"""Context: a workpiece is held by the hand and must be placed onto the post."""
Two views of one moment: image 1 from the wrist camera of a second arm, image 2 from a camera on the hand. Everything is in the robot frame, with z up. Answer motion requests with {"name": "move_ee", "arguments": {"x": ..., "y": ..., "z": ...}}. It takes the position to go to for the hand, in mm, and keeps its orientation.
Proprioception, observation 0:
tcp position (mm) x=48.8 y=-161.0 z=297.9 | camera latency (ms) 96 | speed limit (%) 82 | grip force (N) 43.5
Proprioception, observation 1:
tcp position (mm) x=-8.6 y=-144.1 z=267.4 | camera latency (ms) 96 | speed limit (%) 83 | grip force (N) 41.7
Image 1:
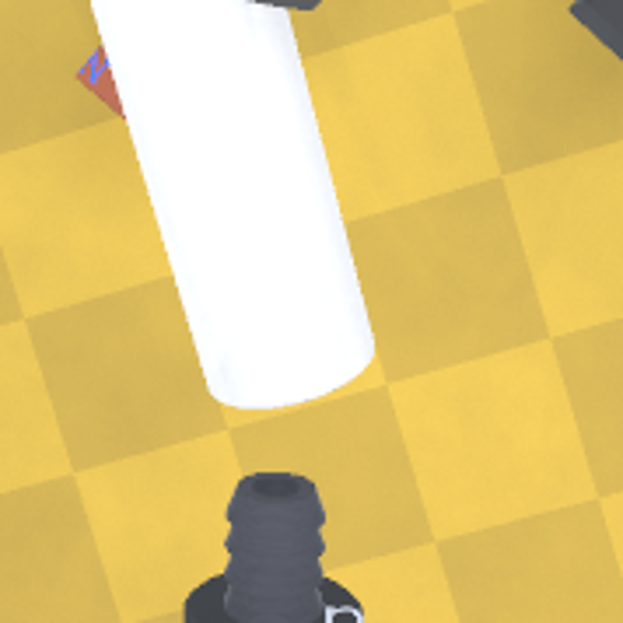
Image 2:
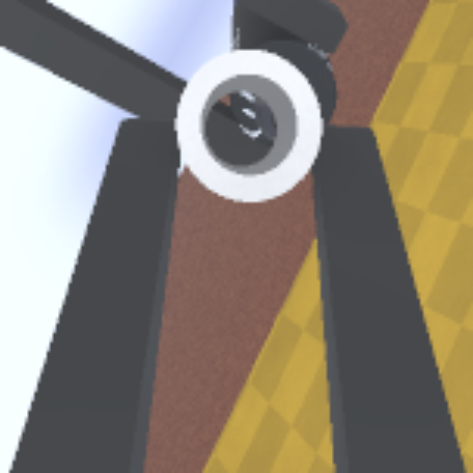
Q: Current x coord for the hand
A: -8.6 mm
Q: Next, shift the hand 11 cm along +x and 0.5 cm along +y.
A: {"name": "move_ee", "arguments": {"x": 101.4, "y": -139.1, "z": 267.4}}
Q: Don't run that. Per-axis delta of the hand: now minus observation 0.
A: x=-57.4 y=16.9 z=-30.5
